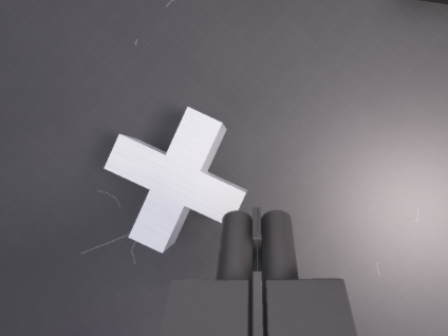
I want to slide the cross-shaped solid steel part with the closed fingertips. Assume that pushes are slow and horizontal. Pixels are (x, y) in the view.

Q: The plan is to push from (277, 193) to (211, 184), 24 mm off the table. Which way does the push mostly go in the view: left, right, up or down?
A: left

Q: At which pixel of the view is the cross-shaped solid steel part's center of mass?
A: (180, 179)

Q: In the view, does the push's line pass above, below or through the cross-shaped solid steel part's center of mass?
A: Through it

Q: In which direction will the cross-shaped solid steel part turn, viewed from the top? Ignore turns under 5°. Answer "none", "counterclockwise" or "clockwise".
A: none
